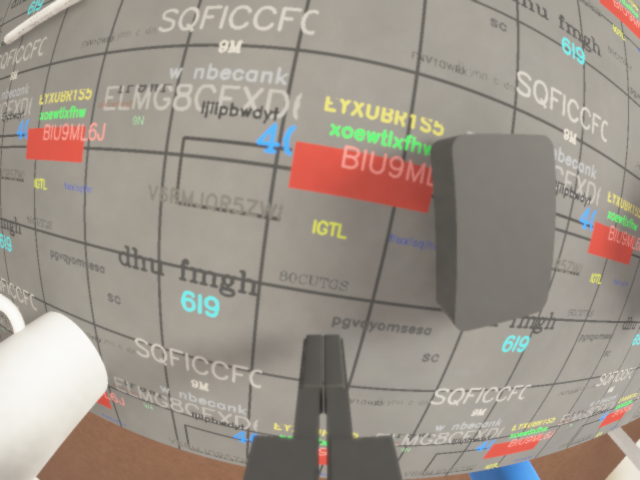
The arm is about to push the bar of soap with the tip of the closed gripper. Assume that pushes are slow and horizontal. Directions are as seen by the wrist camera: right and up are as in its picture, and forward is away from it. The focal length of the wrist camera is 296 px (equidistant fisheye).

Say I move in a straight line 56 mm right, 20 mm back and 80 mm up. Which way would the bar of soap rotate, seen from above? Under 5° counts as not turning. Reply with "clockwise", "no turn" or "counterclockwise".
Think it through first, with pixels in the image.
The push goes from [323, 348] to [462, 161].
In the image, it goes mostly up.
The center of mass is at [497, 229].
The push's line passes left of the center of mass.
Pushing up, left of the center of mass, turns it clockwise.
Answer: clockwise

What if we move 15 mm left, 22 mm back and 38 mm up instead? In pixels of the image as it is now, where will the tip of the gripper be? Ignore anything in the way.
[281, 270]

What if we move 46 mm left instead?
[224, 344]

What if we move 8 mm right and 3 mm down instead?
[341, 353]
